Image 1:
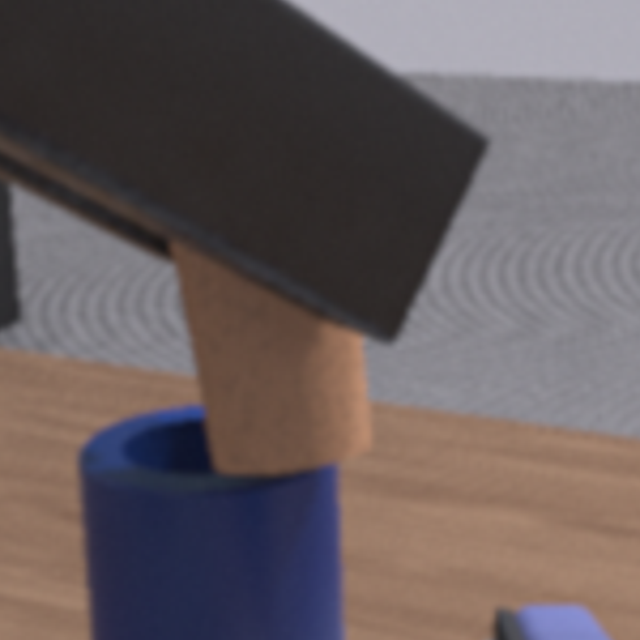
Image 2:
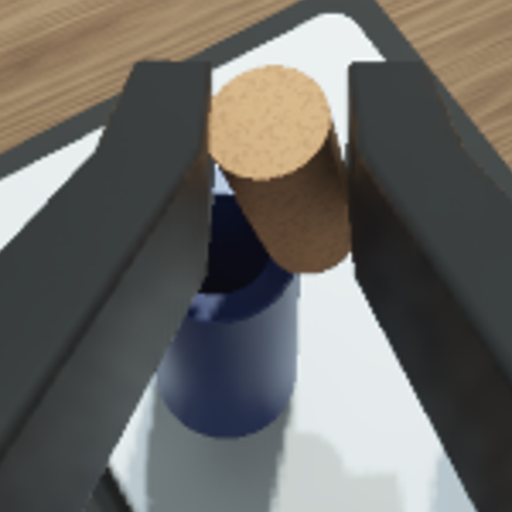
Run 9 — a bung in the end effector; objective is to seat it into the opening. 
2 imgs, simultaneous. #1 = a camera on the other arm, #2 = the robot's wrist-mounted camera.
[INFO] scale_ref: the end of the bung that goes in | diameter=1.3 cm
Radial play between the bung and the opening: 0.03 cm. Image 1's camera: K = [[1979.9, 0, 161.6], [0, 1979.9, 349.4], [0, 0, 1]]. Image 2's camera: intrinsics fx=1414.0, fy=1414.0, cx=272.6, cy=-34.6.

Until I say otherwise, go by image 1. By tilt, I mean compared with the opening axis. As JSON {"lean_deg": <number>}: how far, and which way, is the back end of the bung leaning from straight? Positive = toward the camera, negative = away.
{"lean_deg": -9.6}

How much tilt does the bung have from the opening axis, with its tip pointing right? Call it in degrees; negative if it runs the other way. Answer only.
+5.8

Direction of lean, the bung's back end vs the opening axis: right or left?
left

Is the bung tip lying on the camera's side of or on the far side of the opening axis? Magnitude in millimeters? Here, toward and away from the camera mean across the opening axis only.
9 mm to the camera's side

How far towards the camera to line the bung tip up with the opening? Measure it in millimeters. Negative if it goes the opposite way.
-9

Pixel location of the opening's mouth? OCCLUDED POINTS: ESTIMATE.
x=207, y=444

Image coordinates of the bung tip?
x=293, y=455

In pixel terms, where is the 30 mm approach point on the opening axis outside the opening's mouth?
x=186, y=64

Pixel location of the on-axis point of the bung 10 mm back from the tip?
x=273, y=322

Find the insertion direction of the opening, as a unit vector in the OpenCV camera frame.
[0.06, 0.96, 0.29]

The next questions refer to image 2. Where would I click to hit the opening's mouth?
x=216, y=242

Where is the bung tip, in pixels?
x=311, y=230

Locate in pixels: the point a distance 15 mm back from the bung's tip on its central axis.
x=287, y=173

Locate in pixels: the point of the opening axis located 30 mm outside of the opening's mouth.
x=206, y=120

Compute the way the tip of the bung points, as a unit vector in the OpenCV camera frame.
[0.20, 0.58, 0.79]

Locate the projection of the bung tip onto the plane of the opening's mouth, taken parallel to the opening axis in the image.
x=310, y=237

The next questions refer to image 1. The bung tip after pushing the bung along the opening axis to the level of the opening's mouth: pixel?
x=294, y=483

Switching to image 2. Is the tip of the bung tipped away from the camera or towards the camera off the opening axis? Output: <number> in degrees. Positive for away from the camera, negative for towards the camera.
-0.2
